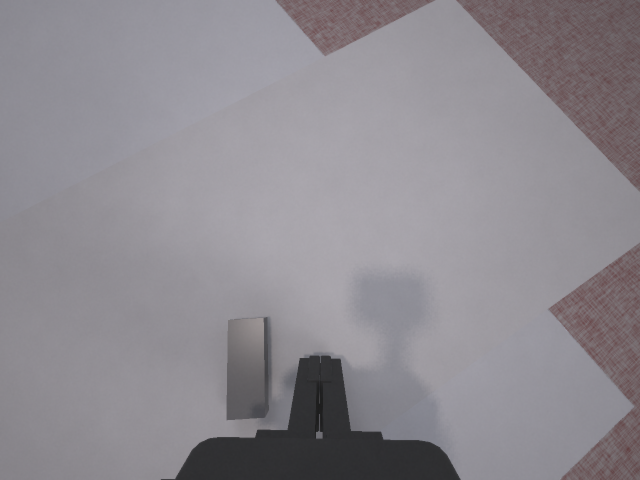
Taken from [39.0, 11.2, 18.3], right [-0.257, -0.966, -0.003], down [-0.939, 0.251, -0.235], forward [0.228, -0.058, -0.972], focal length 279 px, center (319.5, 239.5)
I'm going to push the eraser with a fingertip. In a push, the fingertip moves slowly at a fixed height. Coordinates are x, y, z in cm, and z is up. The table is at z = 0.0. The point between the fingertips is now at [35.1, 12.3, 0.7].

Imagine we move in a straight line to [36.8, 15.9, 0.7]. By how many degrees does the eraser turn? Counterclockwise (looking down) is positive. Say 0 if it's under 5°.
0
